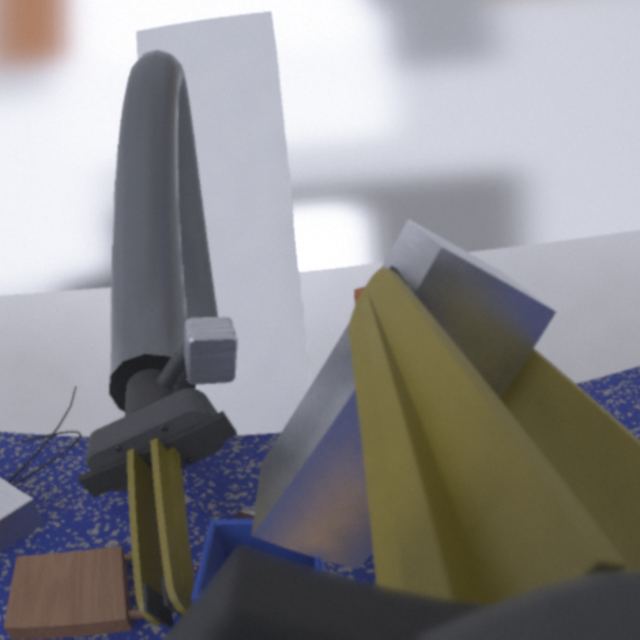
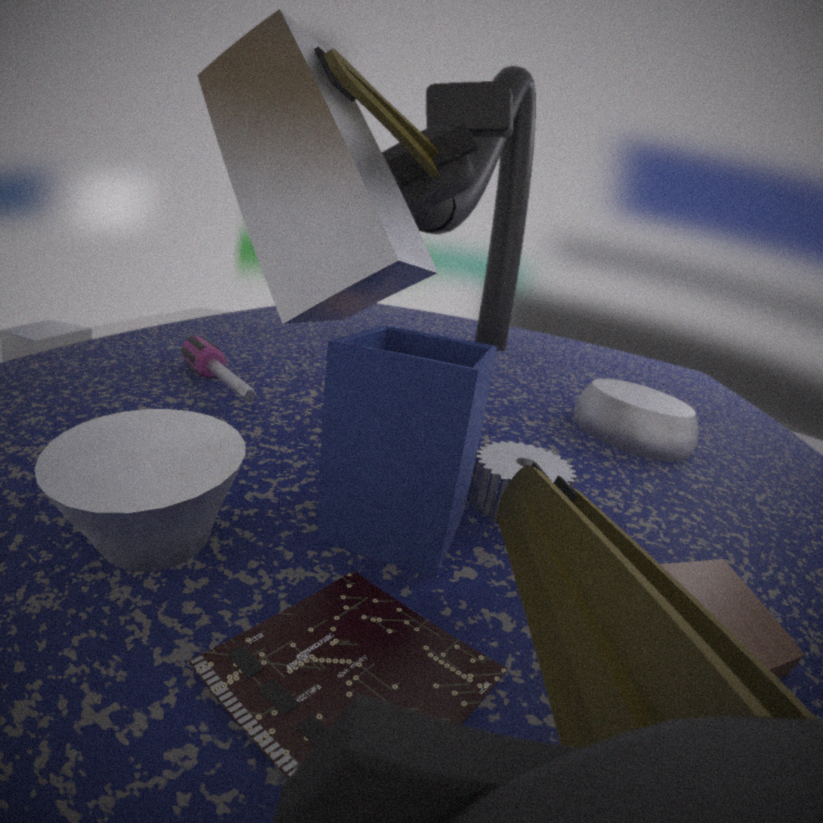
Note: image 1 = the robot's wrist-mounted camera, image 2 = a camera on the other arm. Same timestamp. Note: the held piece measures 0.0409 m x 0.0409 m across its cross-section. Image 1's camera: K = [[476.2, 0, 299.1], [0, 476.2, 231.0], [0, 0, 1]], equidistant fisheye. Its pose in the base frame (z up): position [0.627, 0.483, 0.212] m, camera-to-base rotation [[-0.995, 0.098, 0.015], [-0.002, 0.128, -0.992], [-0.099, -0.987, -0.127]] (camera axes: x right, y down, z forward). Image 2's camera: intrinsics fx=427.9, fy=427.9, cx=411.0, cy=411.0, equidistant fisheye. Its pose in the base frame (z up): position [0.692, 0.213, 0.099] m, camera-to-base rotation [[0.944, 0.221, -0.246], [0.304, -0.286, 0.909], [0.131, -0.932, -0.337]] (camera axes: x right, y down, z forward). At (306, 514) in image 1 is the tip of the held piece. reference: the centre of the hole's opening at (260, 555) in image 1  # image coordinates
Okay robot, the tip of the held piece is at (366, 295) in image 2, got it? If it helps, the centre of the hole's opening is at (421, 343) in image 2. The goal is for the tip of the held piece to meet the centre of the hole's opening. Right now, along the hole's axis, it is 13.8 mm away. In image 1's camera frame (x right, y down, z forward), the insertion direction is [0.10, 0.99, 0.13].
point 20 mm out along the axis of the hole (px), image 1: (252, 519)
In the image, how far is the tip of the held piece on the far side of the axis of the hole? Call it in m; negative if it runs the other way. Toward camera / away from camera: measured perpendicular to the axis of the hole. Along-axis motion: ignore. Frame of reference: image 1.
+0.0052
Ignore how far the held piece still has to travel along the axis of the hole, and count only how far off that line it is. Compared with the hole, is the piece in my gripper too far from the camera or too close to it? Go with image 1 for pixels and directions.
It's too far from the camera.
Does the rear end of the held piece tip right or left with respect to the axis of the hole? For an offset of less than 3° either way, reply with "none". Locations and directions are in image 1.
right
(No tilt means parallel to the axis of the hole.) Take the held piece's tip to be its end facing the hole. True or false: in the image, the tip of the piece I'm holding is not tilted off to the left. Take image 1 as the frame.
False
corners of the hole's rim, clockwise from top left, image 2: (338, 340), (386, 326), (490, 346), (471, 366)
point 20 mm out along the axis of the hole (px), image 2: (430, 283)
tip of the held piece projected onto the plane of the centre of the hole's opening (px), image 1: (309, 539)
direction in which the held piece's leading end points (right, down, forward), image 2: [0.39, 0.92, 0.09]
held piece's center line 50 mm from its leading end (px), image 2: (313, 171)
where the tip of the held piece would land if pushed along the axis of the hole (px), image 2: (361, 336)
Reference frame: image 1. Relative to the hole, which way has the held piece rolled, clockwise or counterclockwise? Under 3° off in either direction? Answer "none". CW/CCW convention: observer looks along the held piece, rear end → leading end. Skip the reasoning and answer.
none
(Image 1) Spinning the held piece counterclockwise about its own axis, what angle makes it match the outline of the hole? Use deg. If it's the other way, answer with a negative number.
0
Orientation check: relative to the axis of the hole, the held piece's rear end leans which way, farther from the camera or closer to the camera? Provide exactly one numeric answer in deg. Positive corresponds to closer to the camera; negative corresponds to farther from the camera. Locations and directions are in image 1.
+10
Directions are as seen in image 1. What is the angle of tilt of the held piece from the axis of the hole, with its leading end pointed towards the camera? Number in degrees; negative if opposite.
-10
